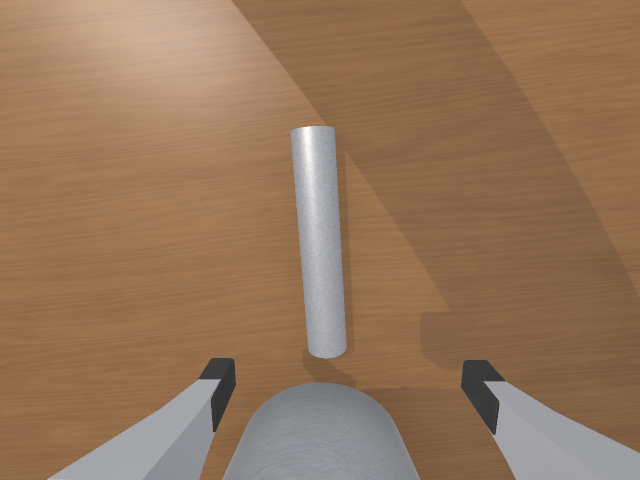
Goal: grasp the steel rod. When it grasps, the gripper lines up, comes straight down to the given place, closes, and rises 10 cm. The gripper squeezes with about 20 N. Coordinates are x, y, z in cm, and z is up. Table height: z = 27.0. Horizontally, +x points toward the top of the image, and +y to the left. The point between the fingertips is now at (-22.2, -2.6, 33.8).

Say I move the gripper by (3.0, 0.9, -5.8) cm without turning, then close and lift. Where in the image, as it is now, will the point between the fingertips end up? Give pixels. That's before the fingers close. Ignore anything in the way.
(324, 257)

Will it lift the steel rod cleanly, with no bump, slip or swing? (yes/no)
yes

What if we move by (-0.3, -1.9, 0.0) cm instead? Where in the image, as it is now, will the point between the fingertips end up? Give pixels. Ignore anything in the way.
(398, 380)

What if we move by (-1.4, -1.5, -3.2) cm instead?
(372, 357)
